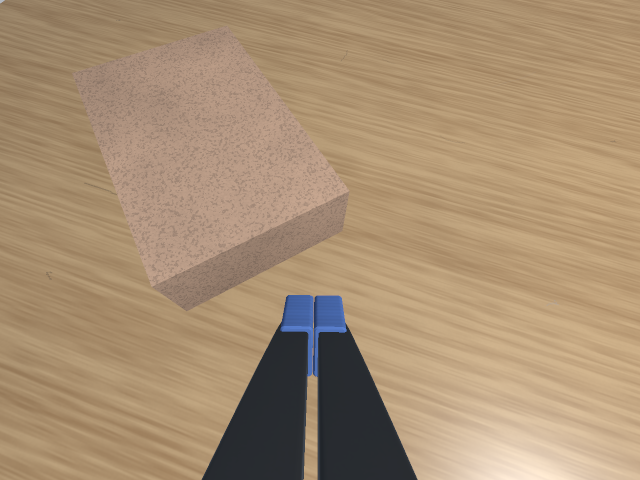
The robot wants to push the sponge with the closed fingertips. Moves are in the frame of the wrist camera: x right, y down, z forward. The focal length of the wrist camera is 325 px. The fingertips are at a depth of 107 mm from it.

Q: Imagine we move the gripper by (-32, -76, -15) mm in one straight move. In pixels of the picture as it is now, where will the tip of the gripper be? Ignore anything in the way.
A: (200, 60)

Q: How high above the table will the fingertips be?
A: 54 mm

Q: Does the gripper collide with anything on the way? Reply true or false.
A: true

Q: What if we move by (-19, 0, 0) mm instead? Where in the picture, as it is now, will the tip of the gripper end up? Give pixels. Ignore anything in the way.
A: (257, 317)

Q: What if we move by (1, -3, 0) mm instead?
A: (315, 308)

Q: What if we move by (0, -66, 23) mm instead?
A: (314, 139)

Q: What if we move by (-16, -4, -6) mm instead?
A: (261, 310)

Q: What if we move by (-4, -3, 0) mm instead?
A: (301, 307)
